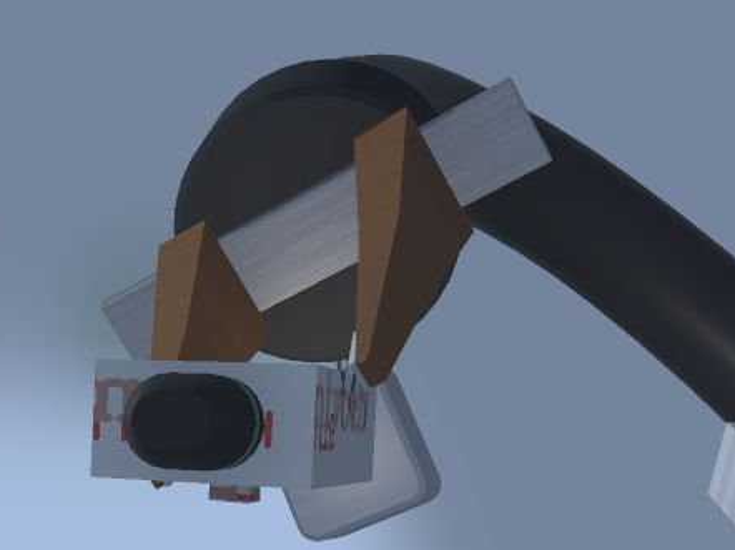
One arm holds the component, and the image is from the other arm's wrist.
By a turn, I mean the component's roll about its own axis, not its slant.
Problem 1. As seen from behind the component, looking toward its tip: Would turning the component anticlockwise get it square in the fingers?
no

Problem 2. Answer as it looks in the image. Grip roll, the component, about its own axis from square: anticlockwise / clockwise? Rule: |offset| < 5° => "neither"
clockwise

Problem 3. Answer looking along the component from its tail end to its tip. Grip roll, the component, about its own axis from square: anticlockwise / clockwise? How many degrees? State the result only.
26.9° anticlockwise
